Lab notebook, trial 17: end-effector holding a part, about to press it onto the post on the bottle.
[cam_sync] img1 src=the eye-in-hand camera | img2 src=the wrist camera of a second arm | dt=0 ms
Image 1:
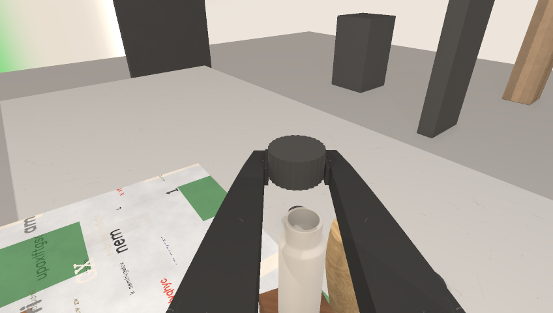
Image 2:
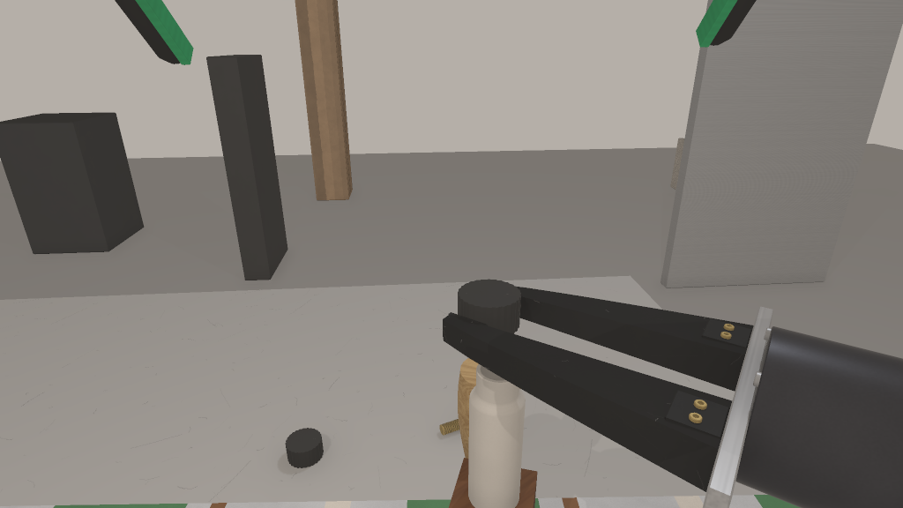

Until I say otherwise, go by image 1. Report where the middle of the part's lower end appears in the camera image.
[295, 174]
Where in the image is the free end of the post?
[303, 219]
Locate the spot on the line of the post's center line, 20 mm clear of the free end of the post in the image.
[305, 190]
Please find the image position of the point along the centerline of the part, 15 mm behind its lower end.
[296, 150]
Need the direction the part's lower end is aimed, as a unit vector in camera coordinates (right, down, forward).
[0.00, 0.87, 0.50]
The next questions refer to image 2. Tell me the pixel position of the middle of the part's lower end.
[488, 323]
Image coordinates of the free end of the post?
[498, 369]
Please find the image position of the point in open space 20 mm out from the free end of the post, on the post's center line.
[499, 335]
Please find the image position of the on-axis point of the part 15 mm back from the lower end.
[489, 295]
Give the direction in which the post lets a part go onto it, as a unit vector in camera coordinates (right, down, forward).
[0.00, 0.92, 0.38]
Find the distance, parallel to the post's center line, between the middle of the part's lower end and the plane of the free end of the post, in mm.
28.4 mm
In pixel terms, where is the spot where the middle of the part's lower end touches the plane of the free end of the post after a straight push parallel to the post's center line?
[487, 372]
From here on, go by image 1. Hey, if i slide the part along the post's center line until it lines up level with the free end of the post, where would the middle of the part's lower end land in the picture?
[294, 215]
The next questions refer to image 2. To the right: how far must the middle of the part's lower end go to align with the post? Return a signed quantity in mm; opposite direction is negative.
+5.6
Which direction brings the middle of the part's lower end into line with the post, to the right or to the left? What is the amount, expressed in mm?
Right, 5.6 mm
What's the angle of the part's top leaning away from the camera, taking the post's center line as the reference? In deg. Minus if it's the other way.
0
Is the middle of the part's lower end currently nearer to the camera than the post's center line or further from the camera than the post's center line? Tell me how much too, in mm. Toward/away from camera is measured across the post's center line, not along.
Nearer, 2.7 mm
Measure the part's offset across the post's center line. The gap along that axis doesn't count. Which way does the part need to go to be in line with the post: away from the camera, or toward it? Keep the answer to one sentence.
It needs to go away from the camera.
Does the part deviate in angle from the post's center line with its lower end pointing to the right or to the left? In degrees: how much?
0°
